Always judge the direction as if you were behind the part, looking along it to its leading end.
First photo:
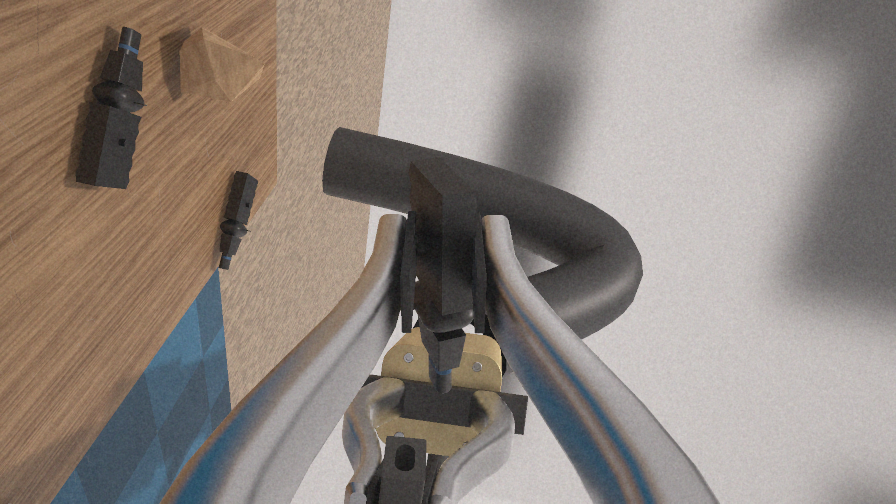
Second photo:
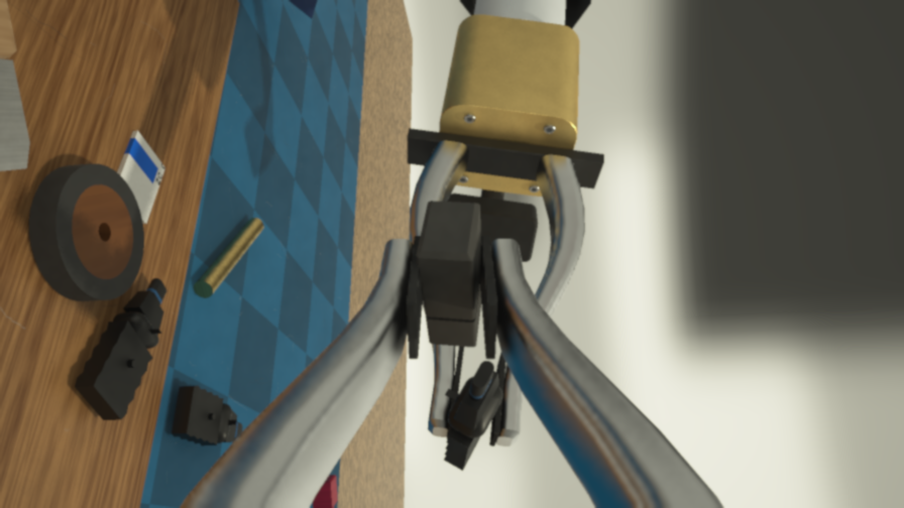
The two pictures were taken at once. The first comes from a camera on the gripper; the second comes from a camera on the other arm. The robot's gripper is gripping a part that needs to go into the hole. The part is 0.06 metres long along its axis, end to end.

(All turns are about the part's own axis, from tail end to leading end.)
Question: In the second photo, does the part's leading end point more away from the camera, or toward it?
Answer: Toward
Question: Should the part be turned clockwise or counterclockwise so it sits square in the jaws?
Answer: Clockwise
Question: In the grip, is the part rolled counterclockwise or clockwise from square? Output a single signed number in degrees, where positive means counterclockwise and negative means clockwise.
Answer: 21
